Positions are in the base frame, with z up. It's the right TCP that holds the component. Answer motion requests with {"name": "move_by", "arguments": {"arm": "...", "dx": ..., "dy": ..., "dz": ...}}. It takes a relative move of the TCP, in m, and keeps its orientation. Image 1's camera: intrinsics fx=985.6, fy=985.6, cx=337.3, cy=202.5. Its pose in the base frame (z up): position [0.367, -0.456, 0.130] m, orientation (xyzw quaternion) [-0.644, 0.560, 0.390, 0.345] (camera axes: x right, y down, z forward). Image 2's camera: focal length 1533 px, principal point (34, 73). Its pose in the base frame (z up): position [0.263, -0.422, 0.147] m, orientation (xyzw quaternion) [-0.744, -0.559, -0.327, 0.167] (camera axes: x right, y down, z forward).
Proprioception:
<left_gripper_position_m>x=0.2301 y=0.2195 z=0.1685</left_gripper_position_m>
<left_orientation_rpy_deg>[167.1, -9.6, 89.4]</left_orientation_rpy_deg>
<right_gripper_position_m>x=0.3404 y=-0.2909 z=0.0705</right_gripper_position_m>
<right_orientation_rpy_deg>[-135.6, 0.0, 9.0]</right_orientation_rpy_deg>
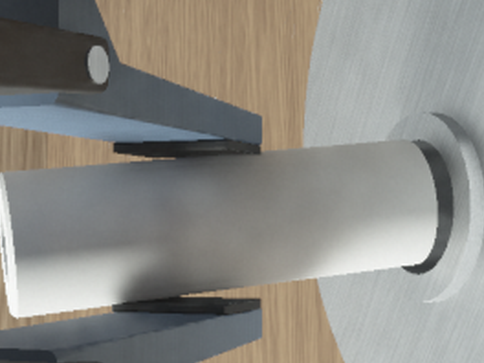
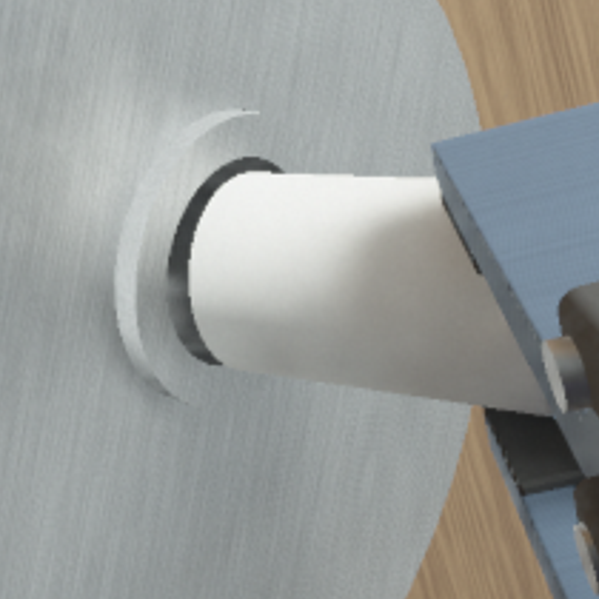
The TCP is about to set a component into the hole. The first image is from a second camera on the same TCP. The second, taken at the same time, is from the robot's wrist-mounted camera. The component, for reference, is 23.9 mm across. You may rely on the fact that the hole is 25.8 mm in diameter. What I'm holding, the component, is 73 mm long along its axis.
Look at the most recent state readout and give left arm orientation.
[167.1, -9.6, 89.4]
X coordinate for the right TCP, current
0.3404
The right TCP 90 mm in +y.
{"name": "move_by", "arguments": {"arm": "right", "dx": 0.0000, "dy": 0.0900, "dz": 0.0000}}
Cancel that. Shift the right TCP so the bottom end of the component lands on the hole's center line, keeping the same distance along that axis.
{"name": "move_by", "arguments": {"arm": "right", "dx": -0.0010, "dy": -0.0002, "dz": 0.0000}}
